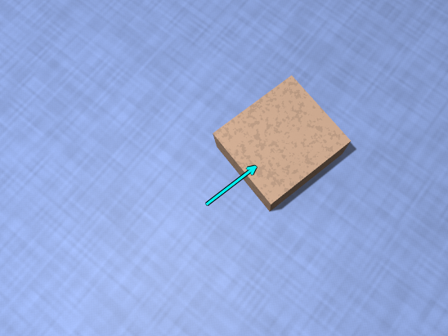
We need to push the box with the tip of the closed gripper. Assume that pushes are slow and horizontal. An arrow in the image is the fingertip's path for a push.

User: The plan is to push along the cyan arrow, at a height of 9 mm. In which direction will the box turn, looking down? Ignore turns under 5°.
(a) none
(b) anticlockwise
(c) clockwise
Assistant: a
